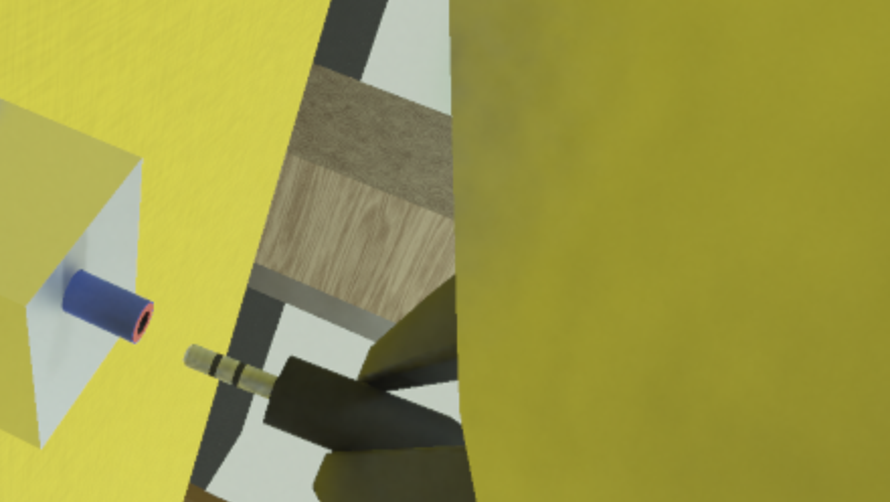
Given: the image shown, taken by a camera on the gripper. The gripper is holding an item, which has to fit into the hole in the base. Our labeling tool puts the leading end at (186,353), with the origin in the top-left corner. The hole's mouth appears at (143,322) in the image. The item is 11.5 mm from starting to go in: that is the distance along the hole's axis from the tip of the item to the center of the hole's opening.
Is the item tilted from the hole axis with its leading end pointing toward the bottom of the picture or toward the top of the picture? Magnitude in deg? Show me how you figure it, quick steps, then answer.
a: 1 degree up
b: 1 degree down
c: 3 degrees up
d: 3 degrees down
Leading end at (186,353)
30 mm back along its center line: (384,431)
If it were straight, that would be at (380,442)
The difference has a component of 11.8 px toward the top of the picture
At about 7.3 px/mm, that's 11.8 / 7.3 = 1.6 mm
Its tail end leans asin(1.6 / 30) = 3° that way, so its leading end points toward the bottom of the picture
So: d
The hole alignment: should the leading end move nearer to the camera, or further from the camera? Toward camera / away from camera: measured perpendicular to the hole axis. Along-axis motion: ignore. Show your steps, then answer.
Leading end at (186,353), hole at (143,322)
Gap along the axis ≈ 11.5 mm
Pushed straight in, it lands at (117,321)
Its miss has a component of 24.0 px nearer to the camera
Scale that way ≈ 1.79 px/mm
Offset = 24.0 / 1.79 = 13.4 mm
So: Further
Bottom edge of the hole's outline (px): (137,334)
